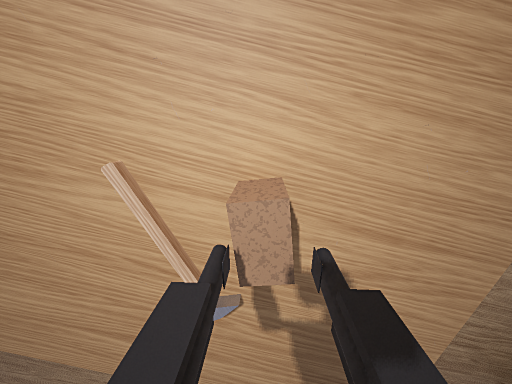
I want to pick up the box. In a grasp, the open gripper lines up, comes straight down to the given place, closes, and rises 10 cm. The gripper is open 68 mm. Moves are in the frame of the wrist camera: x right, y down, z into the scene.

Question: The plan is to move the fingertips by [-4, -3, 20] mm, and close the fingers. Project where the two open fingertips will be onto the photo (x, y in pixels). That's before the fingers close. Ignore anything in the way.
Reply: [228, 245] and [301, 247]

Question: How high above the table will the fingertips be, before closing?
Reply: 76 mm

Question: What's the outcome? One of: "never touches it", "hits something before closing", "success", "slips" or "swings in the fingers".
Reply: success

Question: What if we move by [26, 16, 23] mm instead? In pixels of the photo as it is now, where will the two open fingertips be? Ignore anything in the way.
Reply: [260, 265] and [333, 267]

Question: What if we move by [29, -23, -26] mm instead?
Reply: [265, 236] and [365, 239]

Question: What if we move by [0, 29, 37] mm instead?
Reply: [234, 272] and [301, 275]
